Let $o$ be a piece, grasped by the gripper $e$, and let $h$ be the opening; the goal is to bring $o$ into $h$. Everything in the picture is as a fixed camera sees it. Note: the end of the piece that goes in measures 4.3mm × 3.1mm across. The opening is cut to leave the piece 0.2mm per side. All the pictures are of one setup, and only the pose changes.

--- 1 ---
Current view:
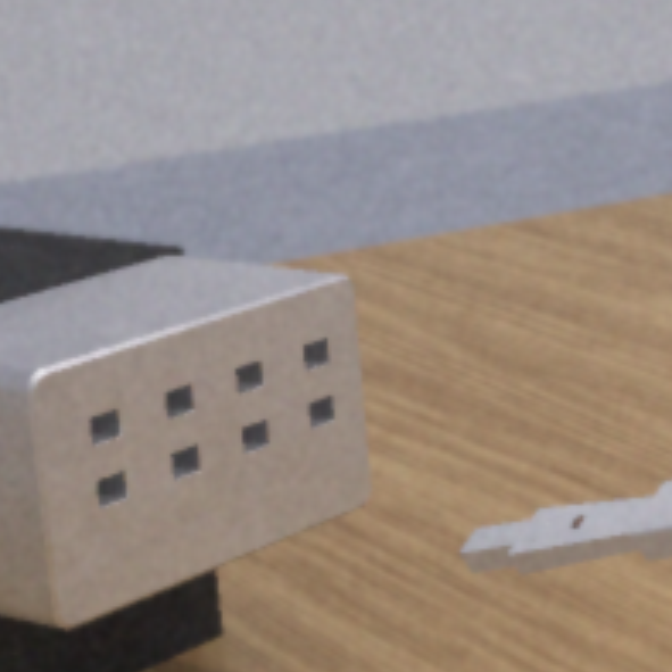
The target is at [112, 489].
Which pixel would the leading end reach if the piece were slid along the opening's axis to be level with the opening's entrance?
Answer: [118, 489]
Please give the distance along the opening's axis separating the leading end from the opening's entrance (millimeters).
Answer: 58.2

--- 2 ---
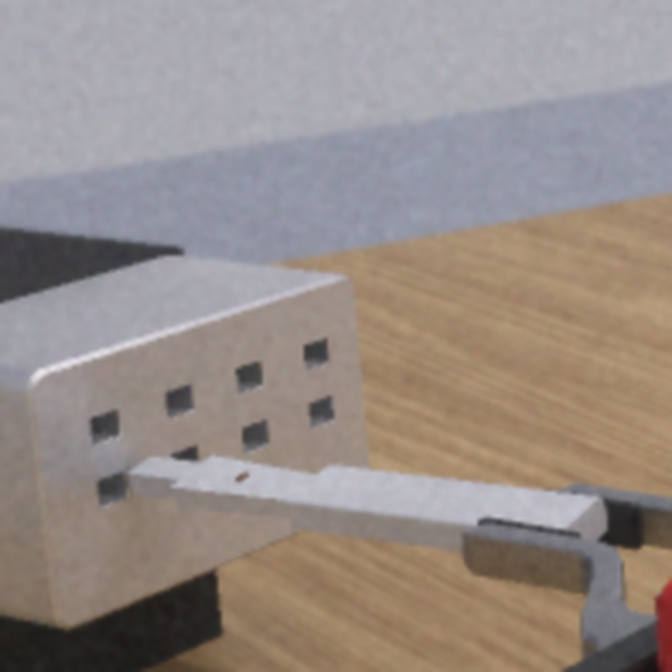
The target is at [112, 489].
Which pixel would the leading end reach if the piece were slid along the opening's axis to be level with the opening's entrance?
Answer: [135, 474]
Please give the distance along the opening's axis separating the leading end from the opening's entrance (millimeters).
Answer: 1.1

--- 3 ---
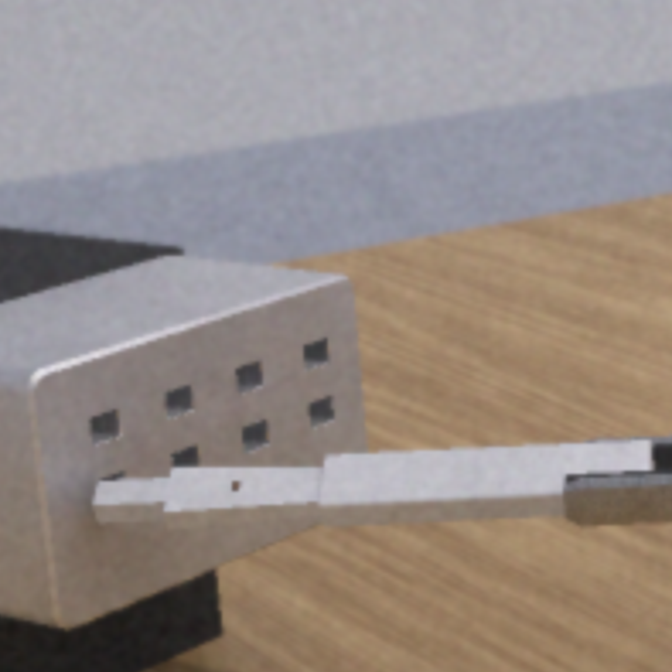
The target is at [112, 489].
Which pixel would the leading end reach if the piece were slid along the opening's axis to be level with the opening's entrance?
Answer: [88, 500]
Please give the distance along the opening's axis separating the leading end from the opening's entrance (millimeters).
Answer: 1.6

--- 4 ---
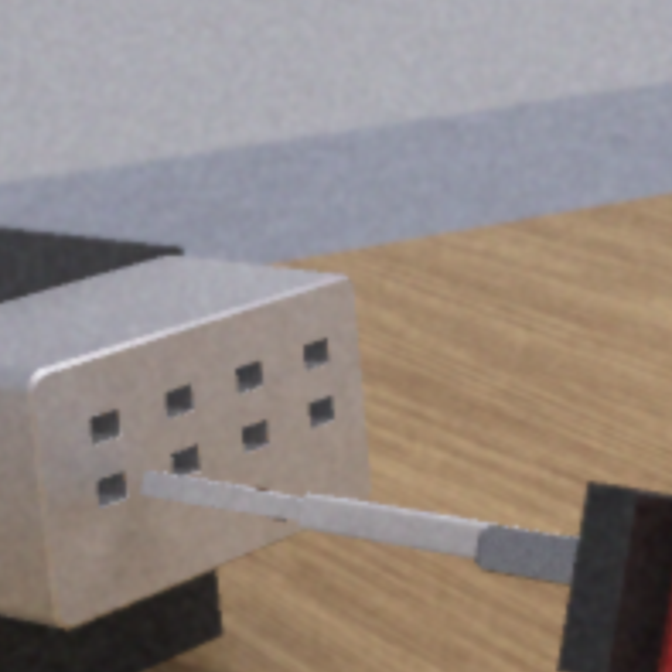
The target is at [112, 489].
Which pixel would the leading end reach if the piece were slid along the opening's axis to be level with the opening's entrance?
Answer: [135, 480]
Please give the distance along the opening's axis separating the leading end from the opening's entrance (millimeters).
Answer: 3.3

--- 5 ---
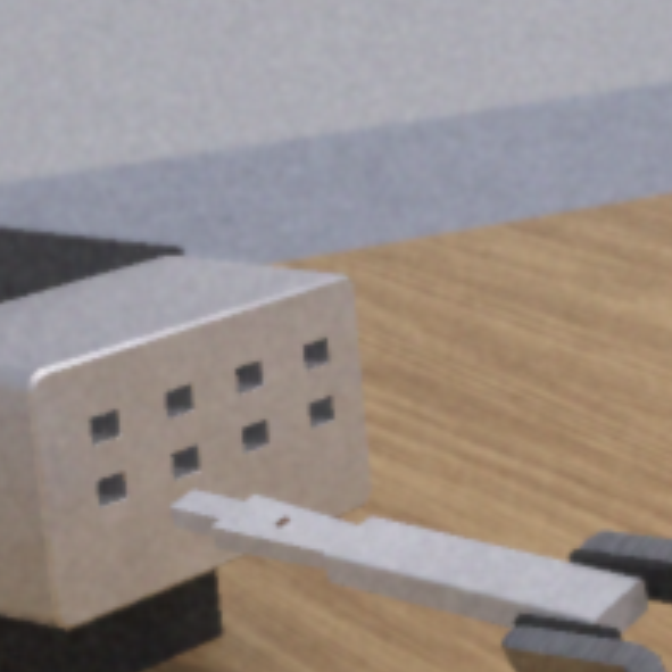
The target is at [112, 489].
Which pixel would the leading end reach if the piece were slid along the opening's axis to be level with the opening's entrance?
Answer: [118, 496]
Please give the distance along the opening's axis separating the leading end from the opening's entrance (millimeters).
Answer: 11.5

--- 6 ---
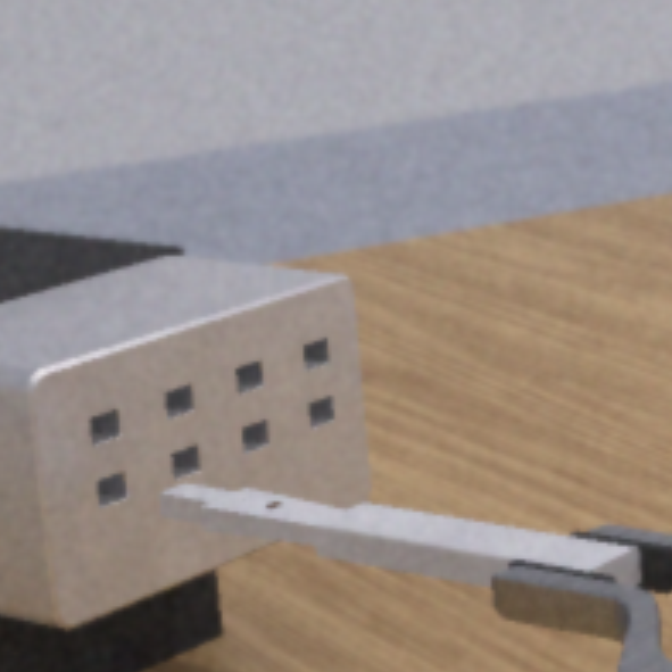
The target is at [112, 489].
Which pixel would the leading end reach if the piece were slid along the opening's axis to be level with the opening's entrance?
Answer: [112, 489]
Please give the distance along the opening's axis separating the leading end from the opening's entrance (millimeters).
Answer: 10.5

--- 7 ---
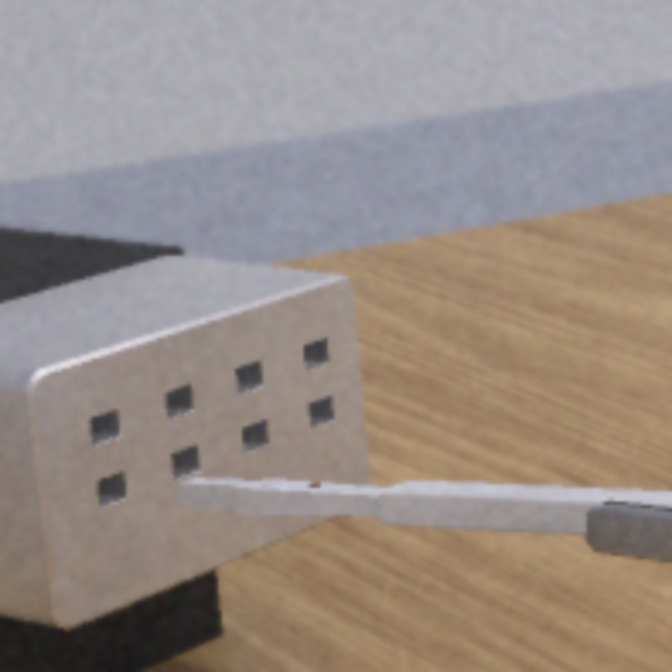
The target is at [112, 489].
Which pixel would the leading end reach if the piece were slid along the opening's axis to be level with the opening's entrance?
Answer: [103, 478]
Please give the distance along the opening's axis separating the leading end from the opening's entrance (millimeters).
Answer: 14.4

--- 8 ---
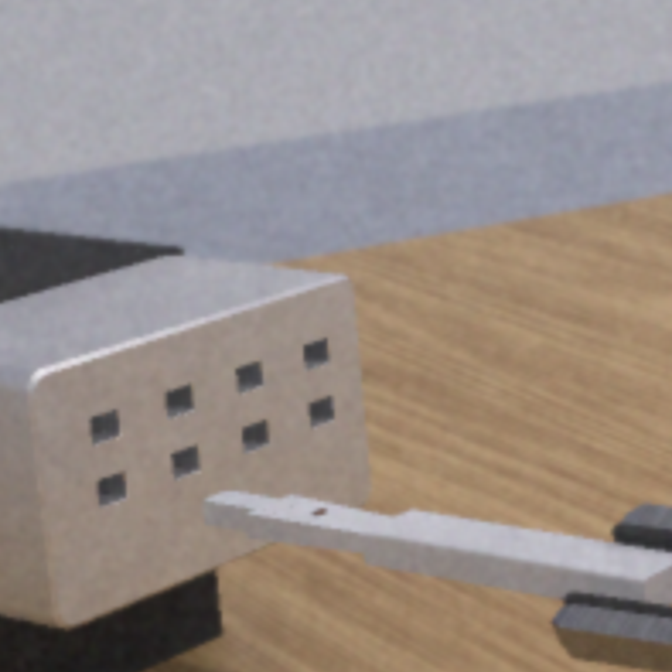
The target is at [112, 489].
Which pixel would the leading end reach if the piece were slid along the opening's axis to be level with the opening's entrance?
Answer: [111, 489]
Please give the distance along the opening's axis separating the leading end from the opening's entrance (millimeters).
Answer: 18.0
